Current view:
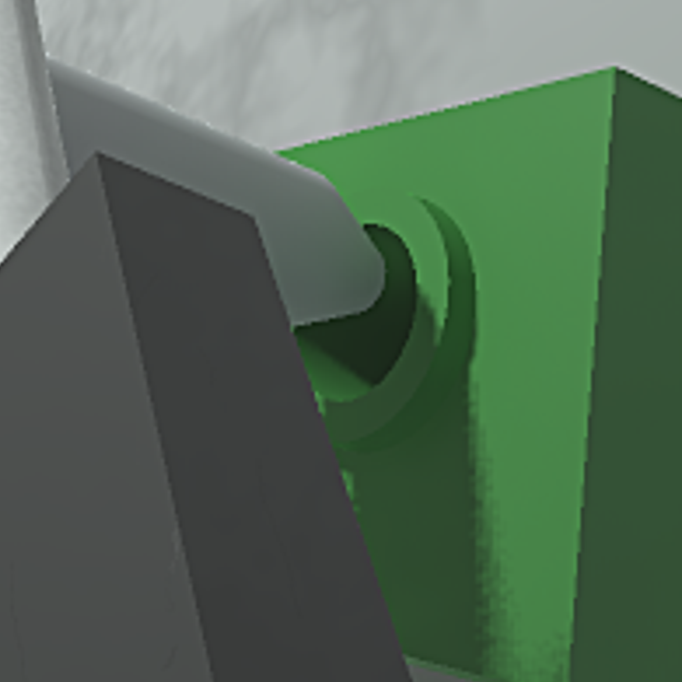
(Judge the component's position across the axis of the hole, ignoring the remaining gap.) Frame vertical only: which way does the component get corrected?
Toward the bottom
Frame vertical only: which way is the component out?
Toward the top
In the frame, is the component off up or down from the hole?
up
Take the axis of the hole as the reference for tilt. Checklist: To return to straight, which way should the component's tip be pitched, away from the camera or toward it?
The tip should be pitched 3° toward the camera.
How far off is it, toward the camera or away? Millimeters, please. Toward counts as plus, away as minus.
+2 mm
